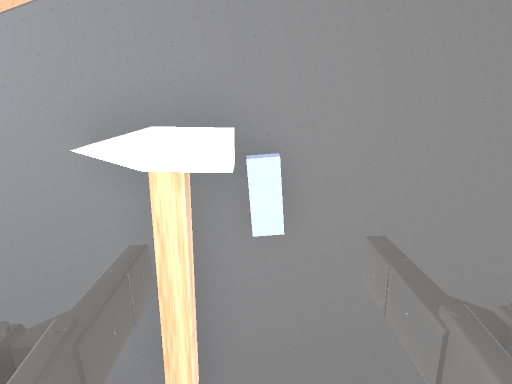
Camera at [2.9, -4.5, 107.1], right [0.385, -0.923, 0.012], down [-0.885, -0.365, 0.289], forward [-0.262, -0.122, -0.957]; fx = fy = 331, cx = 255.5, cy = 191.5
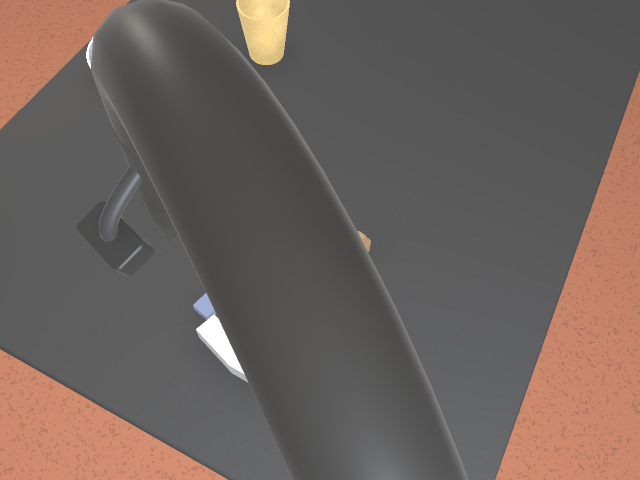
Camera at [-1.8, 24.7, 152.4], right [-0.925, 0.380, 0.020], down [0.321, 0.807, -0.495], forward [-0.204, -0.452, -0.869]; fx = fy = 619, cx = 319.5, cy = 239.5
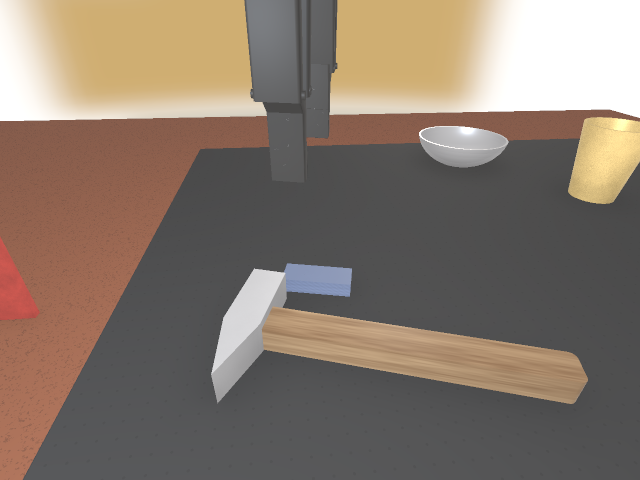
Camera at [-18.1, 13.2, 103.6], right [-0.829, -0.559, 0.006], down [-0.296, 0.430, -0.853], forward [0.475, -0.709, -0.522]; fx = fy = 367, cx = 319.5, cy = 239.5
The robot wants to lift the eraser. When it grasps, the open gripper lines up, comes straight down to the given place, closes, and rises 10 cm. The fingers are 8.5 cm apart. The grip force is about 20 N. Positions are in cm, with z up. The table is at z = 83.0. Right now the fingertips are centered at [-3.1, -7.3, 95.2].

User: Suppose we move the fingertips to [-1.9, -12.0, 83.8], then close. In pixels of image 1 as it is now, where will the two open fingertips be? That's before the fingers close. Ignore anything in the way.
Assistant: [263, 197] and [378, 192]

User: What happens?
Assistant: A finger hits the eraser on the way in.
